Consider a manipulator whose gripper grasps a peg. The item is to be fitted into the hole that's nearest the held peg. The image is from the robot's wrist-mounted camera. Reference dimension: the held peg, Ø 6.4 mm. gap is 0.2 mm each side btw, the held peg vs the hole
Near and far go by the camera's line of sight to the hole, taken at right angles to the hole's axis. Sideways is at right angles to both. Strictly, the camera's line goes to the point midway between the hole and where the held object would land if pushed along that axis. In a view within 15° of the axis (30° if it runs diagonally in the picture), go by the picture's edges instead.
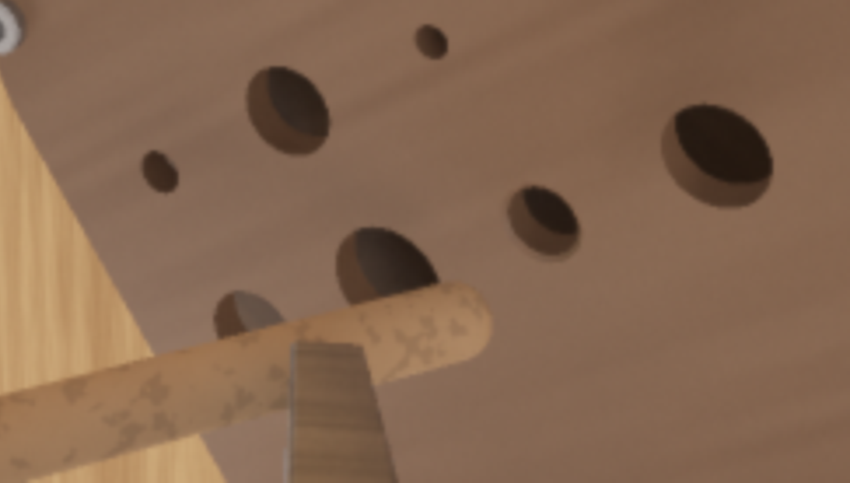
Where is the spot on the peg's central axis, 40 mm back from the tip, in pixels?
[53, 427]
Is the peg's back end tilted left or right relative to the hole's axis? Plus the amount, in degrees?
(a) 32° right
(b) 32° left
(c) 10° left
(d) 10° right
b
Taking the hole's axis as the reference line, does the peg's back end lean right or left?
left
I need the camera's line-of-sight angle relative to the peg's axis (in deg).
60°
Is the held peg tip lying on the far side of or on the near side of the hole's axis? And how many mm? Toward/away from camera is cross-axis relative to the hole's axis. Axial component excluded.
far side, 5 mm
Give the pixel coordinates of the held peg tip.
[485, 312]
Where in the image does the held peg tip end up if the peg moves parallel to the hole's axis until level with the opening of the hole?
[522, 259]
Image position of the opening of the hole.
[541, 223]
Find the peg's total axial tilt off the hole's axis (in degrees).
35°
